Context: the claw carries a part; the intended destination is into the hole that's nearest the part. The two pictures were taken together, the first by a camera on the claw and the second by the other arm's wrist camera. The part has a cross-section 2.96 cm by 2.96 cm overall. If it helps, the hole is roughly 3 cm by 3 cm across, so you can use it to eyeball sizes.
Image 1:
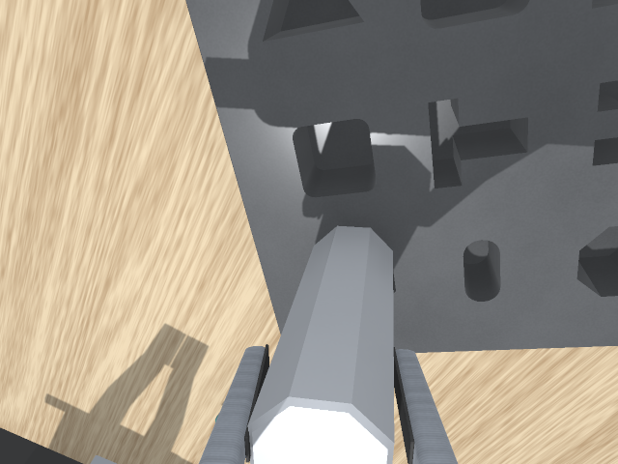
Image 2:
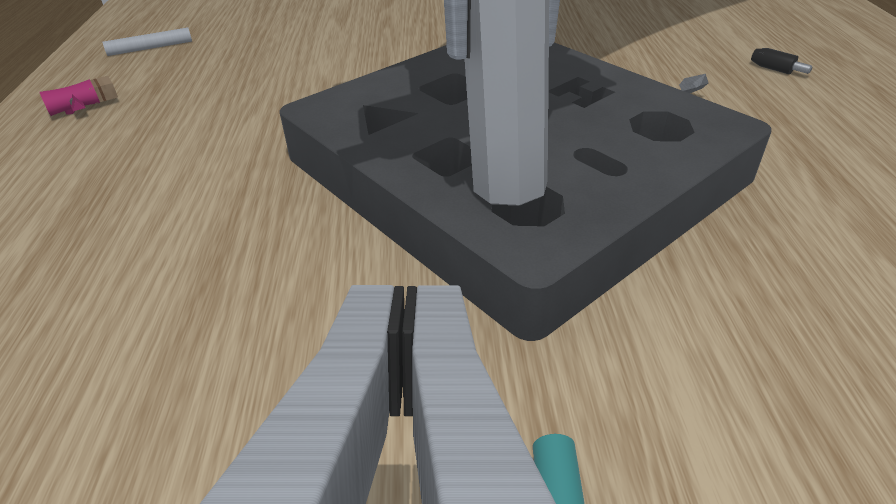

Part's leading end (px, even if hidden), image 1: x=352, y=261
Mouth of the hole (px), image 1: x=356, y=280
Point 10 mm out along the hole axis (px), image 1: x=354, y=296
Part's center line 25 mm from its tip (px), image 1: x=346, y=294
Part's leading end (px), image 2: x=510, y=188
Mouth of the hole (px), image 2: x=527, y=203
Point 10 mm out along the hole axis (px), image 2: x=529, y=183
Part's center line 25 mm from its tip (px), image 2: x=509, y=134
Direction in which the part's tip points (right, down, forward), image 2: [0.08, 0.81, 0.57]
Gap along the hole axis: 2.2 mm
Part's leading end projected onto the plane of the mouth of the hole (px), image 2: x=510, y=192
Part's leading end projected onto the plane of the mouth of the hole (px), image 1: x=353, y=258
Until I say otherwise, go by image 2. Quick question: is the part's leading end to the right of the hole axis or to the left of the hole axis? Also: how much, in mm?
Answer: 7.5 mm left
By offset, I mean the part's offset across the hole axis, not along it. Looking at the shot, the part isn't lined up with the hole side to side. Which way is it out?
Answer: Left
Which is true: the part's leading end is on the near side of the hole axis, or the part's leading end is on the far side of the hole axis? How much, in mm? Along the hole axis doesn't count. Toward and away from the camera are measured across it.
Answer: 7.2 mm to the far side
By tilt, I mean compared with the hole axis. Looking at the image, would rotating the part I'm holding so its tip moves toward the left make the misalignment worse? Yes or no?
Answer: No
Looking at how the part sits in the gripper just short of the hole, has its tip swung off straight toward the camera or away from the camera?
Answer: Its tip has swung 5° toward the camera.
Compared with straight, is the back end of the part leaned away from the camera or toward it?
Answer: Away from the camera
